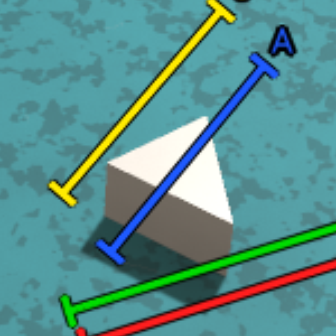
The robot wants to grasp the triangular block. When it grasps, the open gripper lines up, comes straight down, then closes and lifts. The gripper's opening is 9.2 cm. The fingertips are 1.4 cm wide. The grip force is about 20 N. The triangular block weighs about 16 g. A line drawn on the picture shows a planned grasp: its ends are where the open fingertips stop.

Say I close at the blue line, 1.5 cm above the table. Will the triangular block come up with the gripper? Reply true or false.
true
